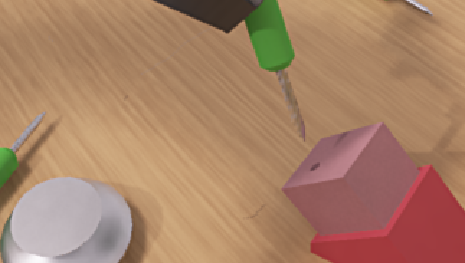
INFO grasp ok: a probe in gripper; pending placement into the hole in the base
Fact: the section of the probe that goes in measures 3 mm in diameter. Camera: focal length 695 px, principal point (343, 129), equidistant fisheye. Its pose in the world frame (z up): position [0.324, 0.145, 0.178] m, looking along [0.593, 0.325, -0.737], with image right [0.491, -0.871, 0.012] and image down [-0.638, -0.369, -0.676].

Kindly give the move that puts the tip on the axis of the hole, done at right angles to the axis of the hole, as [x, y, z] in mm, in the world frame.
[-0.3, 2.5, -2.2]

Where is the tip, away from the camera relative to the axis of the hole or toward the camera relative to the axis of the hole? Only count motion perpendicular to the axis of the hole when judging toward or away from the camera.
Toward

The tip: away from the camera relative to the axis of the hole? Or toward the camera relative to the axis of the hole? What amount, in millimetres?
Toward, 2.5 mm

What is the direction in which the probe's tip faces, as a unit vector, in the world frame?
[-0.23, -0.47, -0.85]

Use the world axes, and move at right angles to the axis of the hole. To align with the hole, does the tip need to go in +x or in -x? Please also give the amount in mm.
-x, 0.3 mm

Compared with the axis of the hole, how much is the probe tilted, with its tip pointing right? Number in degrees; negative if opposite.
-19

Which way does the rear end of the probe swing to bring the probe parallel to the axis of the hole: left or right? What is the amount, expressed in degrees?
Left, 19°
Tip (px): (304, 141)
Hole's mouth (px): (315, 166)
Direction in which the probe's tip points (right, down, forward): [0.28, 0.90, 0.34]
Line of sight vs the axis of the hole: 70°
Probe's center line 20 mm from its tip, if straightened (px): (260, 85)
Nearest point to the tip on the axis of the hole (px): (296, 144)
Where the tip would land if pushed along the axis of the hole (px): (323, 164)
